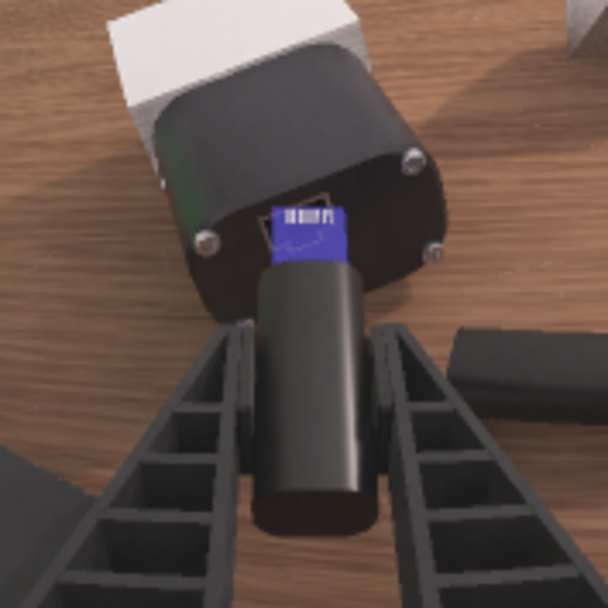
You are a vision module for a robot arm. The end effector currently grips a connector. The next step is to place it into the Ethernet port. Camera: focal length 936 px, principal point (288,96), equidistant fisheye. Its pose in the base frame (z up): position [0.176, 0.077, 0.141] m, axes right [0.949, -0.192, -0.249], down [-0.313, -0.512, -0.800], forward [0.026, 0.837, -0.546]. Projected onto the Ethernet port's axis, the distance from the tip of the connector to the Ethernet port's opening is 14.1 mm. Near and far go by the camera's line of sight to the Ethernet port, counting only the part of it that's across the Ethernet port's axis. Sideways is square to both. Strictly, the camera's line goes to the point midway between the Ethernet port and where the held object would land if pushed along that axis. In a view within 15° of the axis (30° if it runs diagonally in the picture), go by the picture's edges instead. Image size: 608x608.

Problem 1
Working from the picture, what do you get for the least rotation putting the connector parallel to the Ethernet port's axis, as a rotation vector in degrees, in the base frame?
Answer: [0, 0, 16]

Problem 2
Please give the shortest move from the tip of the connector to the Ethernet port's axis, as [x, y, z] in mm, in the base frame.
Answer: [-0.5, 0.0, -11.4]

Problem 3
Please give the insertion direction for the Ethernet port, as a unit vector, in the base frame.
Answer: [-0.08, 1.00, 0.00]

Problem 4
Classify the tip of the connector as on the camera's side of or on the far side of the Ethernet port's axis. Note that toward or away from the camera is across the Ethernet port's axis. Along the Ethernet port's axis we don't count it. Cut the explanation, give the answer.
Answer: Camera's side

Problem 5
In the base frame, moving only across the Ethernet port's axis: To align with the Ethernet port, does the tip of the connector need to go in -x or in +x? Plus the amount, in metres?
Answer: -x, 0.001 m

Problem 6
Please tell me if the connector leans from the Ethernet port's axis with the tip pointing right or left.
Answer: Right

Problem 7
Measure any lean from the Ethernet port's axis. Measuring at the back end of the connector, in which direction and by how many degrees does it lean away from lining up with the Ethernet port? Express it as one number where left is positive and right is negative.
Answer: +16°

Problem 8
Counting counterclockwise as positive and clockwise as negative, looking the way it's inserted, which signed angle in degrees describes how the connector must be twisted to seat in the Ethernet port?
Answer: 14°

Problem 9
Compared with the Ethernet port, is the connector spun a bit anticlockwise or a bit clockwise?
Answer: clockwise
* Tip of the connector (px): (308,222)
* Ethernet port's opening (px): (298,222)
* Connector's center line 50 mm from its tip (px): (314,478)
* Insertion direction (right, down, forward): [-0.27, -0.48, 0.83]
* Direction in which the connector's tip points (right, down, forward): [0.00, -0.57, 0.82]
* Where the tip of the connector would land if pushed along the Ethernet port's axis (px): (285,175)
